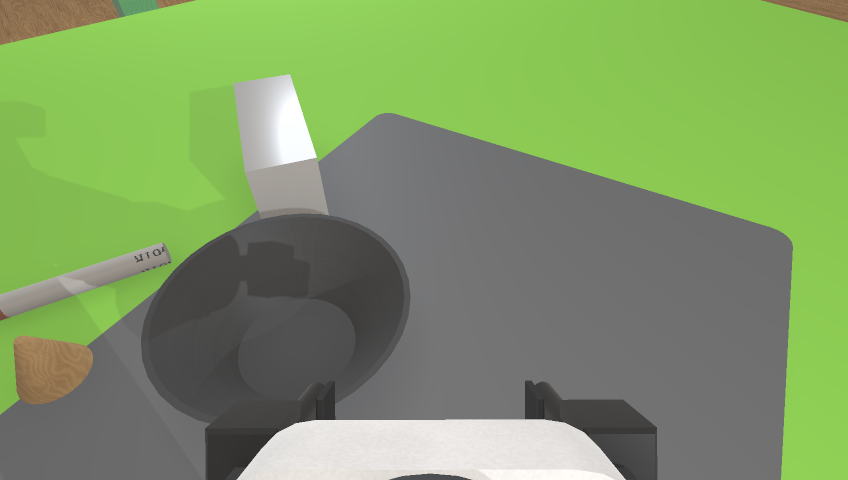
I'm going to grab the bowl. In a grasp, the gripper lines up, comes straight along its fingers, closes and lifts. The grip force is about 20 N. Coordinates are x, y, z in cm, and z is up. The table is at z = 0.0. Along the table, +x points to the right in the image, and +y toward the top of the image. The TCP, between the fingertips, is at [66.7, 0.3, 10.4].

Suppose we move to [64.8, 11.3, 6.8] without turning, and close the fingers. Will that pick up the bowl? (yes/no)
no

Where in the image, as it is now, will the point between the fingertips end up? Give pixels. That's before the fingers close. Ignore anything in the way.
[394, 249]

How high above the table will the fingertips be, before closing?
6.8 cm

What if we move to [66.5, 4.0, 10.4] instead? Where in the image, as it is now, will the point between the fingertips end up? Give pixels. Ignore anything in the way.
[425, 323]

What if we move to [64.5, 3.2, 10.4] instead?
[371, 340]

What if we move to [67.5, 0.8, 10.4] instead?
[453, 401]

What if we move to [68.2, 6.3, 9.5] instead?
[464, 288]
